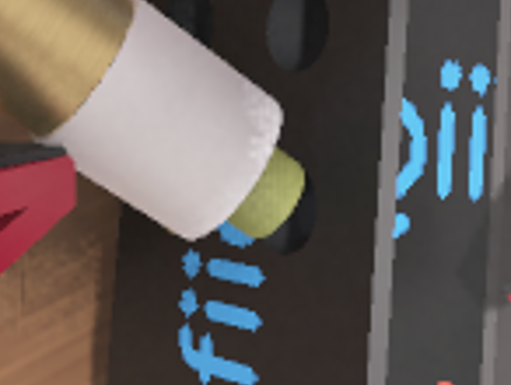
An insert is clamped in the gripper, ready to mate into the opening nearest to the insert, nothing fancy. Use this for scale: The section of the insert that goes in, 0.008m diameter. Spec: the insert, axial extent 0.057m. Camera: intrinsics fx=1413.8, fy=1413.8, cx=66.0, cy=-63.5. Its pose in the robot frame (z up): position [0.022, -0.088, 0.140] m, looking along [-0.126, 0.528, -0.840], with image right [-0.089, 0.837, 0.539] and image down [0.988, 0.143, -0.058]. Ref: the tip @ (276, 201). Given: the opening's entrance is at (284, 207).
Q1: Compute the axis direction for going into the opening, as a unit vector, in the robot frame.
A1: [0.00, 1.00, 0.00]
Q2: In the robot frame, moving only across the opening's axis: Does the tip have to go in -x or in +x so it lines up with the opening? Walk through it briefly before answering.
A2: Move down in the image ≈ 0.5 mm, along [1.00, 0.00, 0.06]
Move away from the camera ≈ 4.3 mm, along [0.06, 0.00, -1.00]
x: 0.5 × 1.0 + 4.3 × 0.06 = 0.8 mm
So: +x
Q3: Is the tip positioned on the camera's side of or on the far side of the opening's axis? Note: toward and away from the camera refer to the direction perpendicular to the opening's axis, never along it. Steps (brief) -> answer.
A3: Tip at (276, 201), opening at (284, 207)
Gap along the axis ≈ 4.7 mm
Pushed straight in, it lands at (316, 204)
Its miss has a component of 31.3 px towards the camera
Scale that way ≈ 7.33 px/mm
Offset = 31.3 / 7.33 = 4.3 mm
So: camera's side
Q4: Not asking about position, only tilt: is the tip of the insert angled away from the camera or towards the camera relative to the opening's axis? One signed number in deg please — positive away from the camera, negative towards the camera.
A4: -15
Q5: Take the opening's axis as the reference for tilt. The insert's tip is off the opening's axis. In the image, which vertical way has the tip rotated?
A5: Down
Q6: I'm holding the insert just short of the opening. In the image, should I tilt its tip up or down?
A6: Up
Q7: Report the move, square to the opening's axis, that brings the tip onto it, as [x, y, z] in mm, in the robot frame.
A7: [0.7, 0.0, -4.2]
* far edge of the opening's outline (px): (254, 205)
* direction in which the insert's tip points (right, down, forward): [0.80, 0.57, 0.17]
